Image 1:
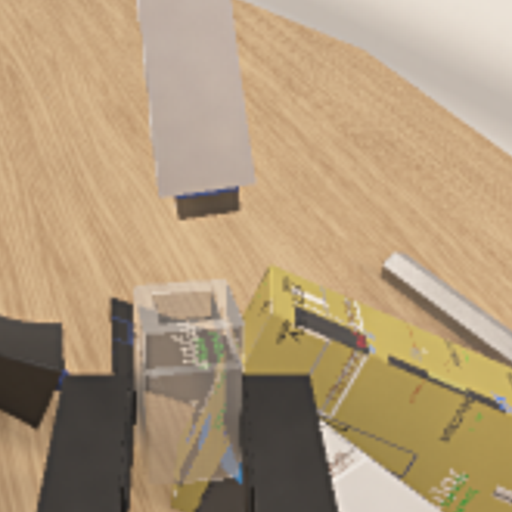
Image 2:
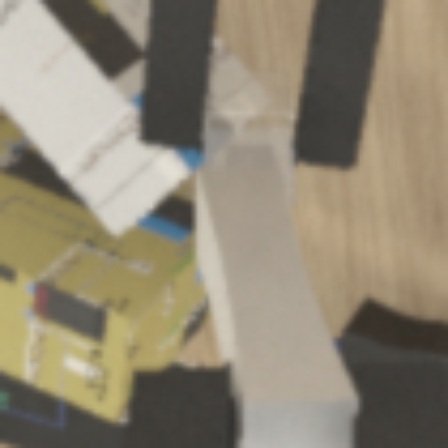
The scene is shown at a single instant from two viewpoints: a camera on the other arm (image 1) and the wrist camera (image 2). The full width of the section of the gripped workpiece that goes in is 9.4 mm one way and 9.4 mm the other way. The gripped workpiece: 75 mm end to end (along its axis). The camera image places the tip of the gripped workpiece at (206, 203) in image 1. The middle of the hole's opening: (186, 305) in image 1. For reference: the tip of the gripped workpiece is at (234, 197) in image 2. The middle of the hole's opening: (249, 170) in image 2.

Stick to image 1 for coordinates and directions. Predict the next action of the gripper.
Swing the gripped workpiece's rear end 7 degrees right and 2 degrees away from the camera, pivoting on its tip. Twist it 4 degrees counterclockwise, as seen from its rear end. Move the gripped workpiece 3 mm left and 4 mm away from the camera. Then push it straight in.

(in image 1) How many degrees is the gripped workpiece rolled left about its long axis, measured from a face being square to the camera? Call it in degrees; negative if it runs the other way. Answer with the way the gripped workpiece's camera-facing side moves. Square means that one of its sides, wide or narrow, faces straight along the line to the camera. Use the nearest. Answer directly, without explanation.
-3

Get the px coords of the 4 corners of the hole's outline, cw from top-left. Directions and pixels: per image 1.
(153, 293), (211, 288), (222, 317), (161, 322)

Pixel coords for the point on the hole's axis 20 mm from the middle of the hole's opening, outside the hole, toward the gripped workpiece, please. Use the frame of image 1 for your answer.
(187, 194)

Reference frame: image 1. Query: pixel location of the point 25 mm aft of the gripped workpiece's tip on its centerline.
(187, 43)

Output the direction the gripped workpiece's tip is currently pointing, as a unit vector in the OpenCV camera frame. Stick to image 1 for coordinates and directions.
[0.12, 0.86, 0.49]

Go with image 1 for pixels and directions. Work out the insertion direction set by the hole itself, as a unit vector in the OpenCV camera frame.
[0.00, 0.89, 0.46]

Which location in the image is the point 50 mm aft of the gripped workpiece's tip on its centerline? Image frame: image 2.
(271, 347)

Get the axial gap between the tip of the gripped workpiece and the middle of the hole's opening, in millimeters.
20 mm

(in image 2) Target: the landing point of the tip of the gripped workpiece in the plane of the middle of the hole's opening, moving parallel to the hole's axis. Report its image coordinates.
(236, 149)

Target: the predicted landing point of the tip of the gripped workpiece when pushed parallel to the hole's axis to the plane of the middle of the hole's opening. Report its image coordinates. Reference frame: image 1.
(204, 316)
